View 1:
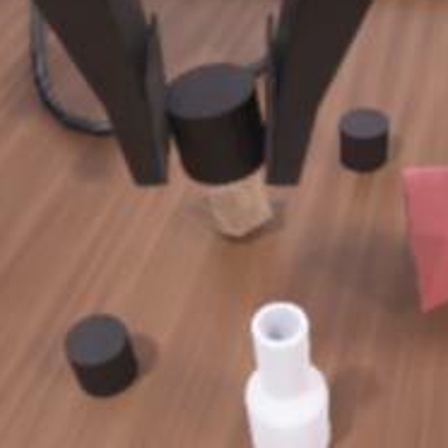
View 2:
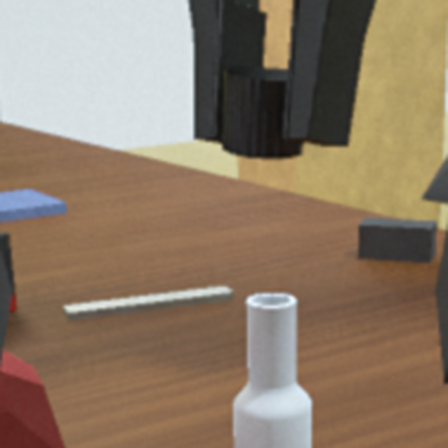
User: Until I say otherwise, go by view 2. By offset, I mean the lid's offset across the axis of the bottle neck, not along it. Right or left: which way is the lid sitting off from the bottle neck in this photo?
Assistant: left
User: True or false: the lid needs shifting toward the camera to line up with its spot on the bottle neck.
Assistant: False
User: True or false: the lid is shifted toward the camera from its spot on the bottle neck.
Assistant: True
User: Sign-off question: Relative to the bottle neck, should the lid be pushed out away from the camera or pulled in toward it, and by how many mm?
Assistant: Out away from the camera, 13.9 mm
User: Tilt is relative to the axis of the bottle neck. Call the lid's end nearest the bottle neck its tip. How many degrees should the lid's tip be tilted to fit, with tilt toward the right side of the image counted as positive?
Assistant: 4°
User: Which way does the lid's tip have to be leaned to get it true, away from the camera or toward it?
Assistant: Toward
